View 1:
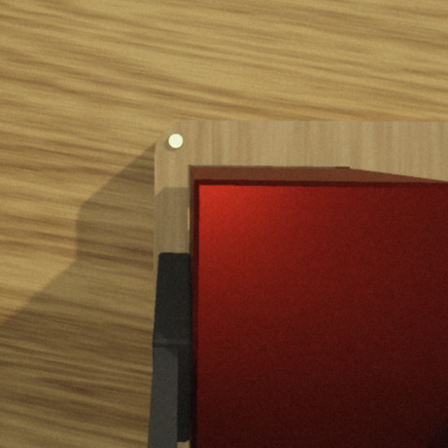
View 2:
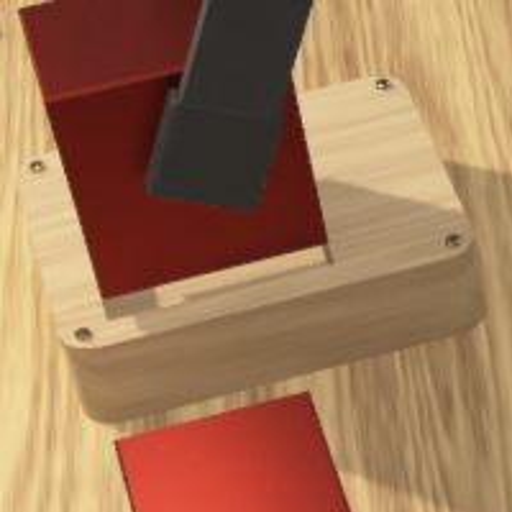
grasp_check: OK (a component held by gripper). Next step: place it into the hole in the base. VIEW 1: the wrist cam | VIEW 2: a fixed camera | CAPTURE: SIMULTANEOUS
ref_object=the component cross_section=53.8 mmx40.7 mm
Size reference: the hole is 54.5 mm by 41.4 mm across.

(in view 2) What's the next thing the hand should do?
It's lined up and straight, so guide it straight in.
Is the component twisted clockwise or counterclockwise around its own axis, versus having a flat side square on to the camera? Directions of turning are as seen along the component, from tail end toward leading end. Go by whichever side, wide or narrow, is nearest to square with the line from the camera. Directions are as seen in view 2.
counterclockwise
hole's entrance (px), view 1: [266, 270]
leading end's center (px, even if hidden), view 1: [270, 274]
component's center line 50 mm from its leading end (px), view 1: [315, 342]
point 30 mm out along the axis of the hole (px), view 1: [287, 301]
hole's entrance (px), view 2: [205, 243]
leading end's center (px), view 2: [201, 225]
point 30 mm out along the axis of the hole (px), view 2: [178, 139]
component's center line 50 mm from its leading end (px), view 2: [154, 47]
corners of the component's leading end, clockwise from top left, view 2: [79, 207], [290, 156], [325, 244], [106, 299]
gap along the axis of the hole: 0.5 cm
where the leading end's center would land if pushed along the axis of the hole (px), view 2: [205, 242]
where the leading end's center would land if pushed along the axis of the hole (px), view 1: [267, 270]
